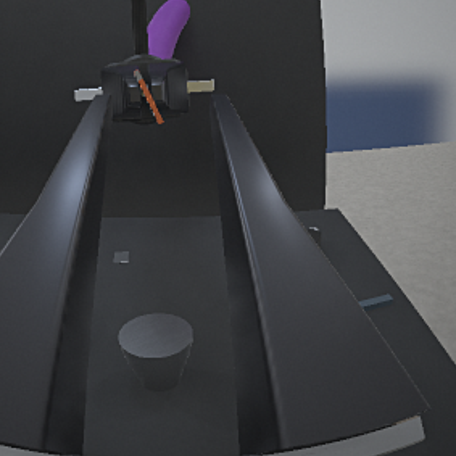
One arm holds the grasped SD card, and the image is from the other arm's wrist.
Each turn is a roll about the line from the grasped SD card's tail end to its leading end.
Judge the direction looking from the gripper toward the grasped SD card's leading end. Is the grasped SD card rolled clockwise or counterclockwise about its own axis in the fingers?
clockwise

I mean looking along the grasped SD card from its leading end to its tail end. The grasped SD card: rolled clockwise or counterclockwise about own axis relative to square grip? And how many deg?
counterclockwise, 22°

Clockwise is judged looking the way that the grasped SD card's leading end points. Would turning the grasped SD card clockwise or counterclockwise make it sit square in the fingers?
counterclockwise
